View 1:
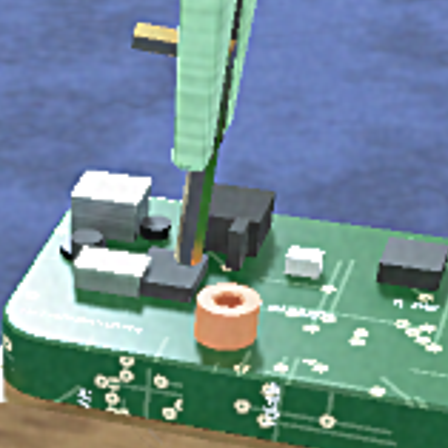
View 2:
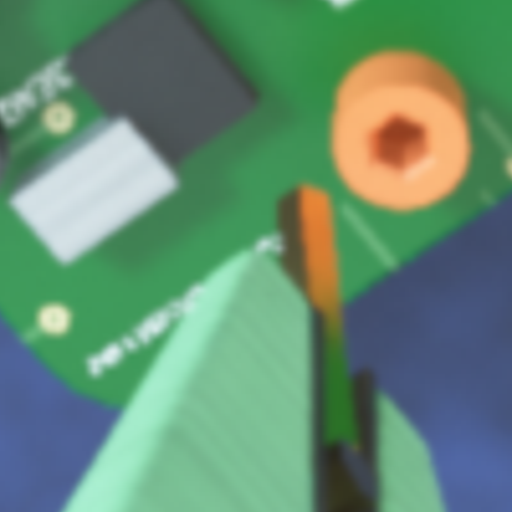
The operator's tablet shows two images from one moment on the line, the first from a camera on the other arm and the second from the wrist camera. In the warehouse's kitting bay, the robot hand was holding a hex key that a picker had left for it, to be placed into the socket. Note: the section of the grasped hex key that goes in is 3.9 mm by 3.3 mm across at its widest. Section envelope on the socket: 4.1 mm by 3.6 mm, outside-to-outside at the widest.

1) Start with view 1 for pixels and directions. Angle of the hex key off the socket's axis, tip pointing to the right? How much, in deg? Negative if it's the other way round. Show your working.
Tip at [187, 260]
10 mm back along its center line: [197, 198]
If it were straight, that would be at [193, 195]
The difference has a component of 3.3 px to the right
At about 7.47 px/mm, that's 3.3 / 7.47 = 0.4 mm
Its tail end leans asin(0.4 / 10) = 2° that way, so its tip points to the left
=> -2

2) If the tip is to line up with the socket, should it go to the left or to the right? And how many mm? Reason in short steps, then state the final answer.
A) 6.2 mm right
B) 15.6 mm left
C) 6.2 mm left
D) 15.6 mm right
Tip at [187, 260], socket at [228, 299]
Gap along the axis ≈ 4.1 mm
Pushed straight in, it lands at [185, 286]
Its miss has a component of 44.9 px to the left
Scale that way ≈ 7.29 px/mm
Offset = 44.9 / 7.29 = 6.2 mm
=> A

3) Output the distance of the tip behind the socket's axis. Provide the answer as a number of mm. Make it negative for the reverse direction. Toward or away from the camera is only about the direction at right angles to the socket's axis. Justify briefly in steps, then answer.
View 1: tip at [187, 260], socket at [228, 299]
View 2: tip at [302, 210], socket at [401, 146]
Let g be the gap along the axis, d the offset away from view 1's camera, and s the offset to the right in view 1
s ≈ -6.2 mm
In view 1 it looks 5.0 mm out along the axis: 0.87 g + 0.5 d + 0.01 s = 5.0
In view 2 it looks 4.0 mm out along the axis: 0.42 g - 0.61 d - 0.67 s = 4.0
Solving: g = 4.1 mm, d = 3.1 mm
=> 3.1

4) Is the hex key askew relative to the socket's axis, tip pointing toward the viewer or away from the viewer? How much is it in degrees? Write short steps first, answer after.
If it were straight, the hex key would be seen about 61° from end-on
It's seen about 57° from end-on
Its tail end leans 61 - 57 = 4° toward the viewer, so its tip points away from the viewer
=> Away, 4°
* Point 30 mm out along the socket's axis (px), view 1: [251, 98]
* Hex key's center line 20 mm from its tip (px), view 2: [318, 370]
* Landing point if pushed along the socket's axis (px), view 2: [304, 182]

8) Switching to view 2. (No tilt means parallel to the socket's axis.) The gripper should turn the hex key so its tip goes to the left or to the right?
So the tip goes to the right.

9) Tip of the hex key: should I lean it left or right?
Right.
